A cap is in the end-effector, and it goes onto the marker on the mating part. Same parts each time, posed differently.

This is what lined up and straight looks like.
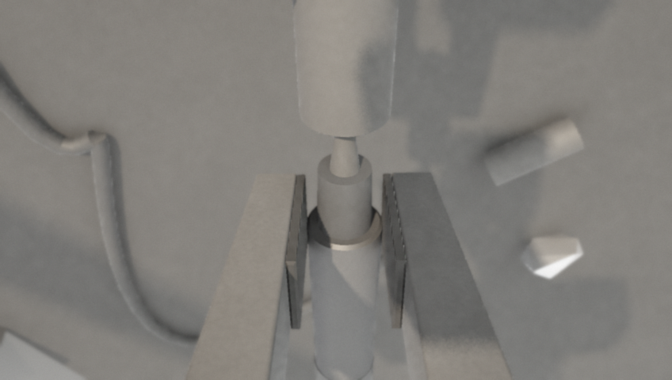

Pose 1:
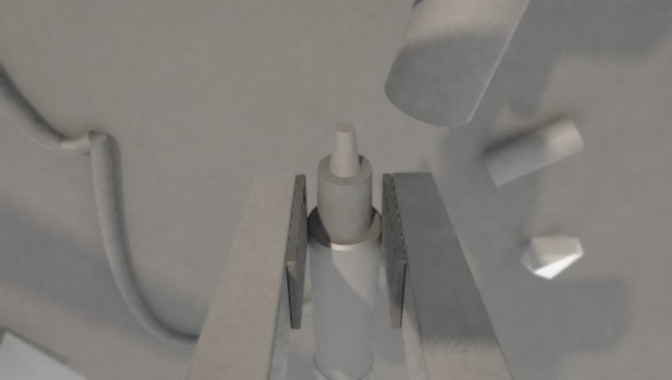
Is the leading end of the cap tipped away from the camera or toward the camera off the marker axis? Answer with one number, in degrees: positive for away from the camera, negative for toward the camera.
-3

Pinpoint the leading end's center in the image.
[427, 101]

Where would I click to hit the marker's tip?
[344, 127]

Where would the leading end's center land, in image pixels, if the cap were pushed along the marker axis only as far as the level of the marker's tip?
[424, 125]

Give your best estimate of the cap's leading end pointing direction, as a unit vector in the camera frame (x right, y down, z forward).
[-0.25, 0.75, 0.61]

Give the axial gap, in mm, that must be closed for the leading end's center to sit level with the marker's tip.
4.2 mm

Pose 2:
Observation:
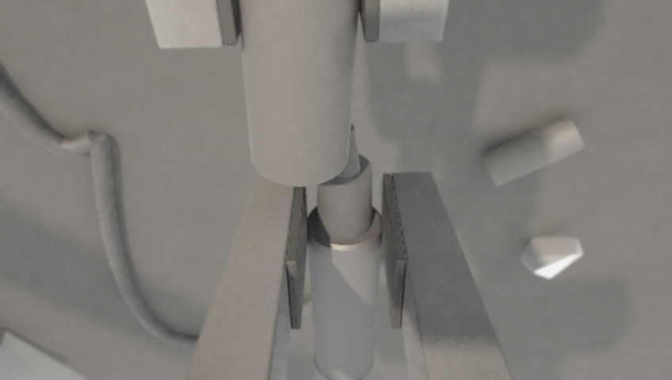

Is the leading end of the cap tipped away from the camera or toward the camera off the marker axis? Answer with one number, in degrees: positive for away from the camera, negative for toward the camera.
2

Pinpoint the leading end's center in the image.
[300, 155]

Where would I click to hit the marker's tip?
[344, 127]

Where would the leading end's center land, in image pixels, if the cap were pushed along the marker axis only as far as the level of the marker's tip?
[300, 158]

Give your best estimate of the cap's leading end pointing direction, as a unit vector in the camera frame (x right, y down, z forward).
[-0.04, 0.74, 0.67]

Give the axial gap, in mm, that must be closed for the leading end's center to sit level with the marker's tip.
0.5 mm

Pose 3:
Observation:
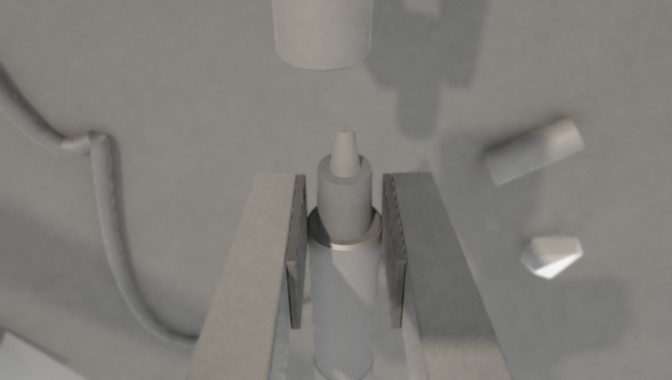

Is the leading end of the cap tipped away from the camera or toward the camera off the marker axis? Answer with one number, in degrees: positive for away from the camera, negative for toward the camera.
2

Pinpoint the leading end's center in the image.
[323, 48]

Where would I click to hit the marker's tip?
[344, 127]

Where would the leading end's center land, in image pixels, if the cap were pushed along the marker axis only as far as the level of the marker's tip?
[325, 113]

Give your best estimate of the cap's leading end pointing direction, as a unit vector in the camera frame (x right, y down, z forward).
[0.01, 0.74, 0.68]

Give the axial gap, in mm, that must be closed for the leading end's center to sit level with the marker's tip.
10.9 mm

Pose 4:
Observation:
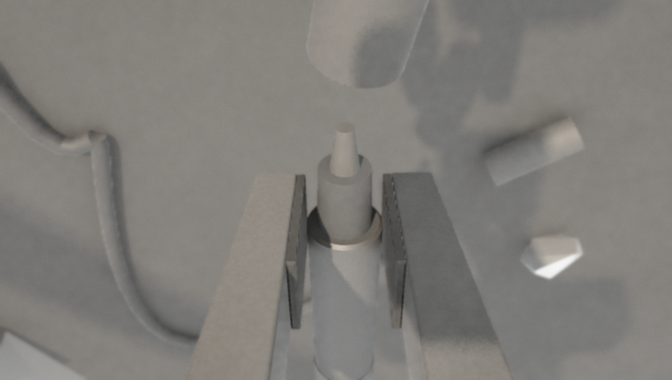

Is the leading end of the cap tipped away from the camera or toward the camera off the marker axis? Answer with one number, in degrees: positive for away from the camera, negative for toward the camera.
11

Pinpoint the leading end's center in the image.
[355, 55]

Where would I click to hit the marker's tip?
[344, 127]

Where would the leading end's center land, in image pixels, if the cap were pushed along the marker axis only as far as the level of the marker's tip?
[354, 131]

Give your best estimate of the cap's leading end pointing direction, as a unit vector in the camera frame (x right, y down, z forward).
[-0.17, 0.60, 0.78]

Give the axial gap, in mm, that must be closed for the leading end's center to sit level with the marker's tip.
12.2 mm

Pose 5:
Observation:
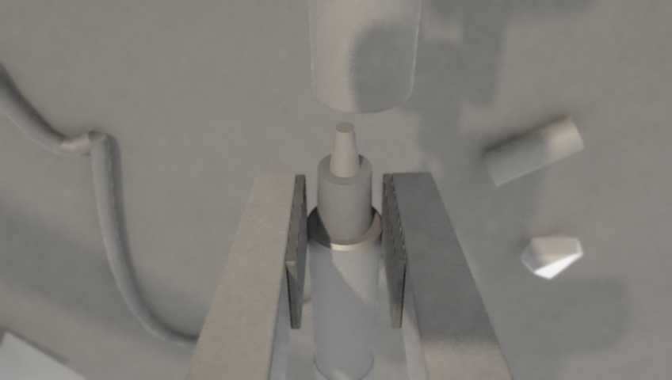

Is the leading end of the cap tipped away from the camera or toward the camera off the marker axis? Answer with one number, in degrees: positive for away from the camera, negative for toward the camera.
0

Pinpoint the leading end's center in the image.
[362, 88]

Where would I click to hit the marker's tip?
[344, 127]

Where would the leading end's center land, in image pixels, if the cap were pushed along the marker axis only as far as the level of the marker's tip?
[360, 139]

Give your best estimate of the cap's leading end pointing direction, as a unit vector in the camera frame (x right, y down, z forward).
[0.01, 0.76, 0.65]

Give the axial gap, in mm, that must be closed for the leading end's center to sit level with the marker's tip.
8.6 mm

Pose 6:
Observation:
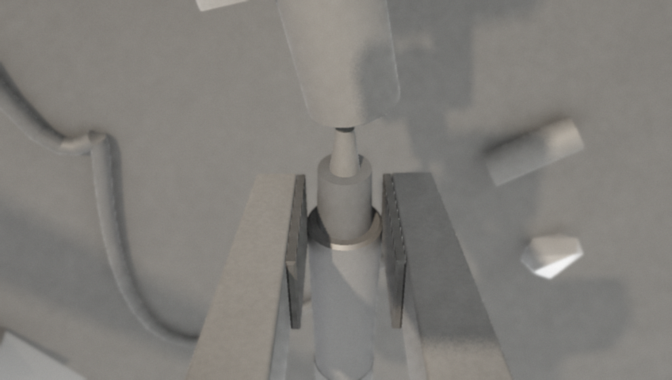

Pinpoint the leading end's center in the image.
[353, 101]

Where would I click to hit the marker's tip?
[344, 127]

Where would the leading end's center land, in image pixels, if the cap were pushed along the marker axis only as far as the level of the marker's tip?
[353, 130]

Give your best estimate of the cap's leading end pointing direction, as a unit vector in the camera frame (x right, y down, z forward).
[0.21, 0.74, 0.63]

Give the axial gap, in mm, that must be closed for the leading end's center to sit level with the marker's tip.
4.9 mm

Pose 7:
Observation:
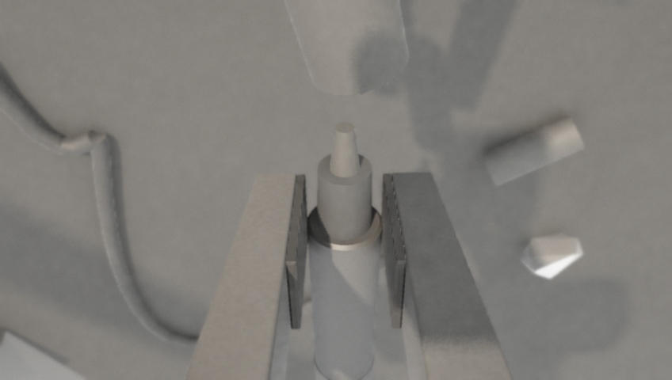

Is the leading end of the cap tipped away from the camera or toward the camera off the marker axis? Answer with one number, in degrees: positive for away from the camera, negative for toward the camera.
6

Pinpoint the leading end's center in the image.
[359, 65]

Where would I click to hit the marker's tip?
[344, 127]

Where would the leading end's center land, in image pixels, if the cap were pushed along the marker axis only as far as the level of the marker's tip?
[357, 132]

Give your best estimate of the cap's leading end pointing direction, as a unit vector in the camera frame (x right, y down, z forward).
[0.25, 0.67, 0.70]

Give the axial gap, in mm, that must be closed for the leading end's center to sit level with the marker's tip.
10.9 mm
